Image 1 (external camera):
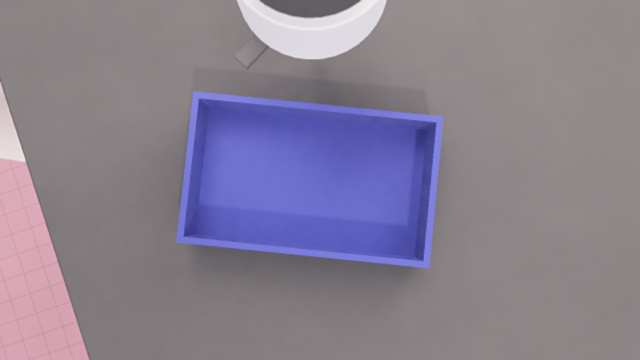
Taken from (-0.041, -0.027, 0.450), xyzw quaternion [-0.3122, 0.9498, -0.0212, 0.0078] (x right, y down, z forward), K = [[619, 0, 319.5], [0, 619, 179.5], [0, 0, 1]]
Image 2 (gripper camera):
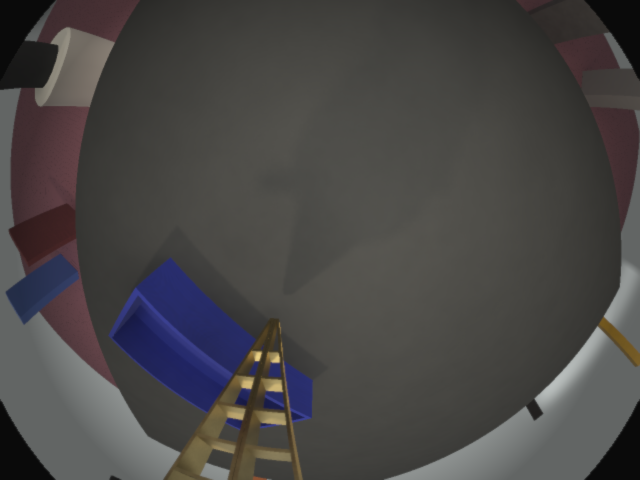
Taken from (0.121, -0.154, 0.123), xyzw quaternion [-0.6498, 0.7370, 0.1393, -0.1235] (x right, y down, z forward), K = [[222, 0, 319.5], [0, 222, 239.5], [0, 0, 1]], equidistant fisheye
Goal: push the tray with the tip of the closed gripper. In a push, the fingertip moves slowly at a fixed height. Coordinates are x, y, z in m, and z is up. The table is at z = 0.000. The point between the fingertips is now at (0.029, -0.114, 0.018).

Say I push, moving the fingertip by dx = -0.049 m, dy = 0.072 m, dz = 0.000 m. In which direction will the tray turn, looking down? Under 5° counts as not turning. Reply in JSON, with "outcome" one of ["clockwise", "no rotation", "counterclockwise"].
{"outcome": "no rotation"}

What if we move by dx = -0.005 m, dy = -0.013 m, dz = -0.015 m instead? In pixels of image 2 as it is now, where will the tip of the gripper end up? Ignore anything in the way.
(297, 310)

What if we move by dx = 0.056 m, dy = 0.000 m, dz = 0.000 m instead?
(251, 238)

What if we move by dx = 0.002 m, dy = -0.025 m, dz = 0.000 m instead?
(313, 316)
